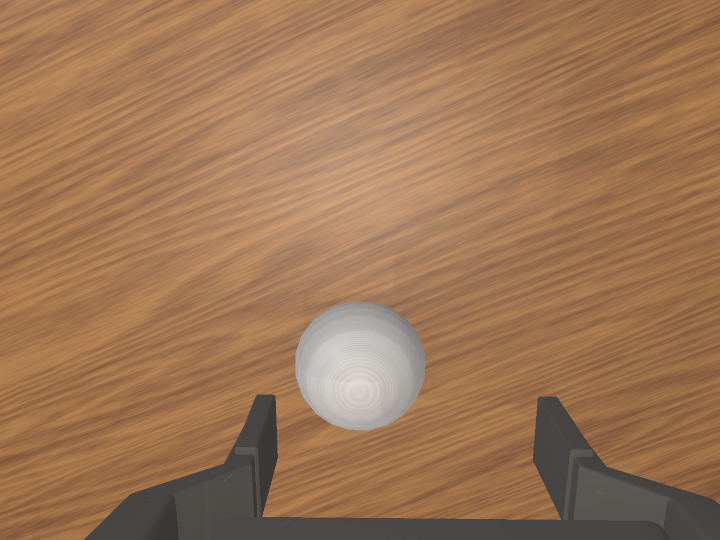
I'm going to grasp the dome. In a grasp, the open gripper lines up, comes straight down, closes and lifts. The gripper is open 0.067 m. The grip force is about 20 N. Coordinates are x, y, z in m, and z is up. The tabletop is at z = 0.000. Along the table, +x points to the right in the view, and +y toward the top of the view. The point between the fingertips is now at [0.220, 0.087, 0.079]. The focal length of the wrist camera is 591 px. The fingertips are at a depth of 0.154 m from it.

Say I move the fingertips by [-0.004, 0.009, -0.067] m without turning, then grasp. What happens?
It slips out as the fingers close.

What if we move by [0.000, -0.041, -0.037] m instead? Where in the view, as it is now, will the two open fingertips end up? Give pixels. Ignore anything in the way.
[297, 481] and [496, 483]

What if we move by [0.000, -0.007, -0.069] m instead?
[305, 351] and [483, 352]
